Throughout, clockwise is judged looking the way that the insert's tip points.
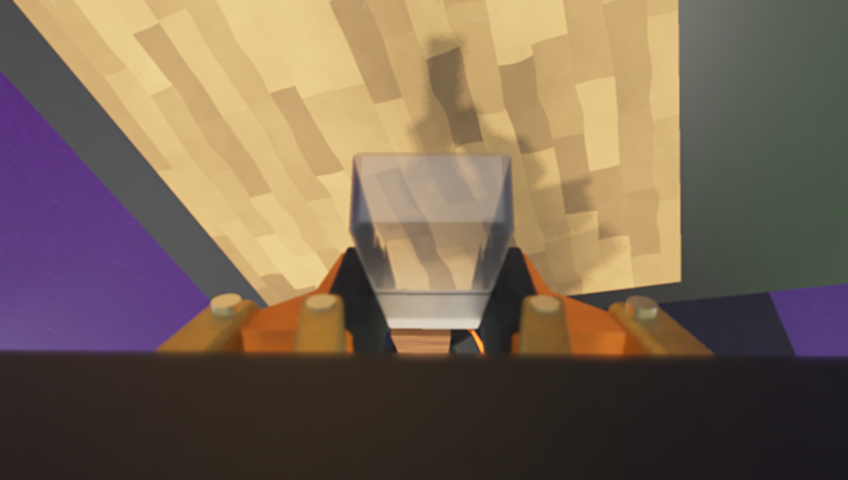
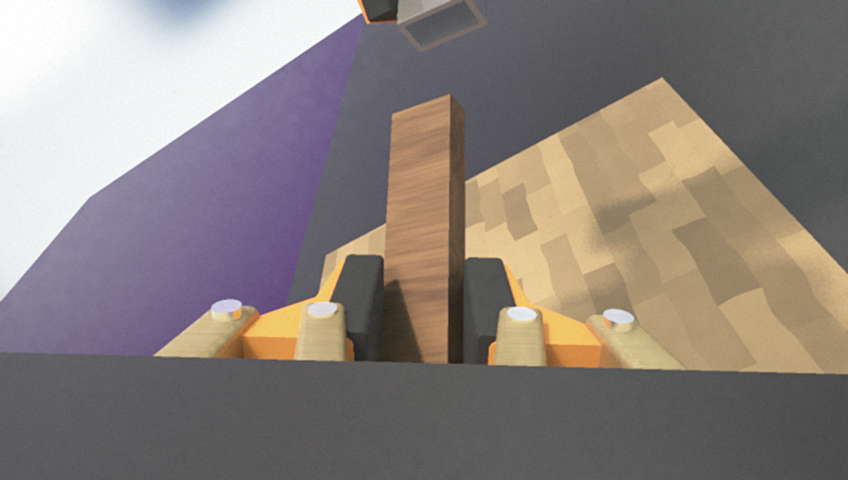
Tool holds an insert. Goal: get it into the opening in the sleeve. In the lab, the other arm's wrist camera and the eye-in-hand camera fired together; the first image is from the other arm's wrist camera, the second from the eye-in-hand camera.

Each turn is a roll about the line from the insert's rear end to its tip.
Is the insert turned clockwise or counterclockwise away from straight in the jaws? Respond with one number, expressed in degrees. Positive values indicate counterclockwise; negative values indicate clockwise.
32
